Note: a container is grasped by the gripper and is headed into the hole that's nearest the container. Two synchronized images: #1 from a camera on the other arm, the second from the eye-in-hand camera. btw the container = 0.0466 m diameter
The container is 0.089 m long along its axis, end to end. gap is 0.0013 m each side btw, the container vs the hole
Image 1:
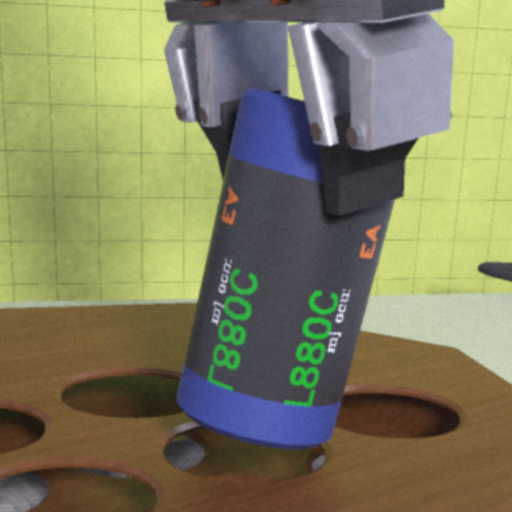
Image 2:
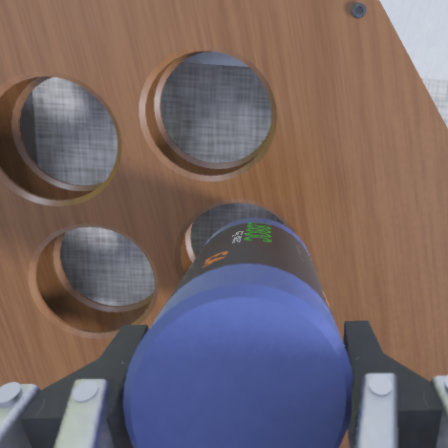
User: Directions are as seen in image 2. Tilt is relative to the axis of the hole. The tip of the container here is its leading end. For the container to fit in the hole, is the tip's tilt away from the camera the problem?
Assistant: Yes
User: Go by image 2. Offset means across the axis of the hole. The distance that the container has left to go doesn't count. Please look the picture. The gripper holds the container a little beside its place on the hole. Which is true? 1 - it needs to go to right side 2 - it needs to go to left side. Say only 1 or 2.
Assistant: 2
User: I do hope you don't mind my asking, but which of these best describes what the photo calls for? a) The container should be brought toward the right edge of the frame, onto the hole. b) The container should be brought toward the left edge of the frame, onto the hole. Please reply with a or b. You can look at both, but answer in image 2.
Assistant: b
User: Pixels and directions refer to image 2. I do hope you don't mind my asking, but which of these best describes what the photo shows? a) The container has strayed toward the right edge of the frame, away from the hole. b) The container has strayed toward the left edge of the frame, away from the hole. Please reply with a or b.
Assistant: a
